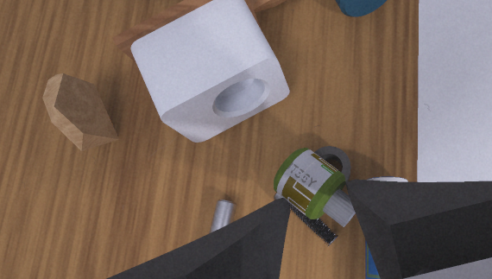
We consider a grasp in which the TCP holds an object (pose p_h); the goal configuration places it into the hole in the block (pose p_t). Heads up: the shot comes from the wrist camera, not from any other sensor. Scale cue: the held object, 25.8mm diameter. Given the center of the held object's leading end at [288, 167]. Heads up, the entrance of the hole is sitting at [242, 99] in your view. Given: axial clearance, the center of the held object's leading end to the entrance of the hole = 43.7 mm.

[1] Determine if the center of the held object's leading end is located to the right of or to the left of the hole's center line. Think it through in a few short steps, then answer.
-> Leading end at [288, 167], hole at [242, 99]
Gap along the axis ≈ 43.7 mm
Pushed straight in, it lands at [250, 93]
Its miss has a component of 9.9 px to the right
Scale that way ≈ 1.97 px/mm
Offset = 9.9 / 1.97 = 5.0 mm
=> Right

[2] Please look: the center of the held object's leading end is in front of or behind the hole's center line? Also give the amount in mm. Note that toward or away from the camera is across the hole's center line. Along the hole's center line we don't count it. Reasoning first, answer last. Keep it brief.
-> Leading end at [288, 167], hole at [242, 99]
Gap along the axis ≈ 43.7 mm
Pushed straight in, it lands at [250, 93]
Its miss has a component of 1.1 px toward the viewer
Scale that way ≈ 1.02 px/mm
Offset = 1.1 / 1.02 = 1.1 mm
=> 1.1 mm in front

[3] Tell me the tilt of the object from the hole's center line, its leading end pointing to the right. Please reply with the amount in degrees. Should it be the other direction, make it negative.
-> -24

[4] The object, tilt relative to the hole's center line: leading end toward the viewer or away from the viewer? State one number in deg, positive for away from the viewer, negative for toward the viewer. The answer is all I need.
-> 4
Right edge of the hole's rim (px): [266, 87]
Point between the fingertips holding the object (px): [317, 196]
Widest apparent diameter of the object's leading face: 45 px
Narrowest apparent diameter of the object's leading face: 14 px
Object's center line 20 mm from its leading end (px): [321, 192]
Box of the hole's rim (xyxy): [216, 81, 266, 115]
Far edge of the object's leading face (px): [292, 173]
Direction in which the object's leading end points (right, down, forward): [-0.78, -0.59, 0.22]
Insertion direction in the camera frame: [-0.46, -0.86, 0.22]
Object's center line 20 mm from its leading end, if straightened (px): [307, 204]
